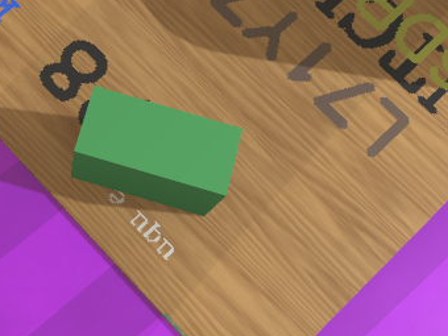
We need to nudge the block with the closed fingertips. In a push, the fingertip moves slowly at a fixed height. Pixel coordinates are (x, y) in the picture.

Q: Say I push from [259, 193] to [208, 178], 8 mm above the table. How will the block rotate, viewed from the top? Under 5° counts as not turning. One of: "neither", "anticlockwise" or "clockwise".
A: neither
